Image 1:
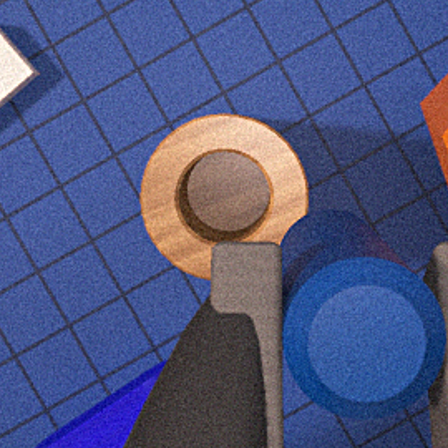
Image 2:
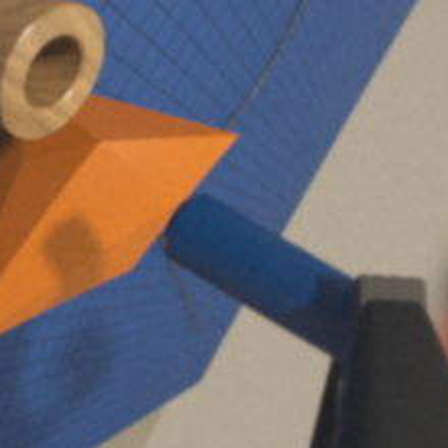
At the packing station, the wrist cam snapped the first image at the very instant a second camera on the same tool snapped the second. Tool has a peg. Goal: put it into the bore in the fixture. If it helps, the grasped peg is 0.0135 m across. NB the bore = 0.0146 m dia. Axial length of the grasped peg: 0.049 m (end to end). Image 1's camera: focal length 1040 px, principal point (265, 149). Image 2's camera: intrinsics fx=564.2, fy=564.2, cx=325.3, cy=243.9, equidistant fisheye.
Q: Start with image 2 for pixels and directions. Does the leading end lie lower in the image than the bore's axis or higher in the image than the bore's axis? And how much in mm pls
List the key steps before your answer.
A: Leading end at (179, 220), bore at (55, 74)
Gap along the axis ≈ 32.1 mm
Pushed straight in, it lands at (53, 142)
Its miss has a component of 60.4 px toward the bottom of the picture
Scale that way ≈ 5.29 px/mm
Offset = 60.4 / 5.29 = 11.4 mm
Answer: Lower, 11.4 mm
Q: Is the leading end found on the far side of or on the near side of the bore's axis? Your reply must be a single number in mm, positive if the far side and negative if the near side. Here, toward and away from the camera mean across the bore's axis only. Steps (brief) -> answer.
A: Leading end at (179, 220), bore at (55, 74)
Gap along the axis ≈ 32.1 mm
Pushed straight in, it lands at (53, 142)
Its miss has a component of 32.6 px to the far side
Scale that way ≈ 3.02 px/mm
Offset = 32.6 / 3.02 = 10.8 mm
Answer: +10.8
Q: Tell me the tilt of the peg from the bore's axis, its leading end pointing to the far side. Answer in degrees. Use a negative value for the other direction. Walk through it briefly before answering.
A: If it were straight, the peg would be seen about 70° from end-on
It's seen about 70° from end-on
Its rear end leans 70 - 70 = 0°
Answer: 0
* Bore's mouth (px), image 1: (224, 198)
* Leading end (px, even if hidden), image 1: (329, 260)
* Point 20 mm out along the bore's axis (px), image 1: (218, 209)
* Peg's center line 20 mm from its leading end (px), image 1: (340, 285)
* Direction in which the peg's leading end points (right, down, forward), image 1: [0.00, -0.03, 1.00]
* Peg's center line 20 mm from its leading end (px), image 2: (274, 277)
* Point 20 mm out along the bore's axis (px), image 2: (136, 118)
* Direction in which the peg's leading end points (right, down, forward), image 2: [-0.86, -0.49, 0.11]
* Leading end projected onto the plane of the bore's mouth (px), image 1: (316, 232)
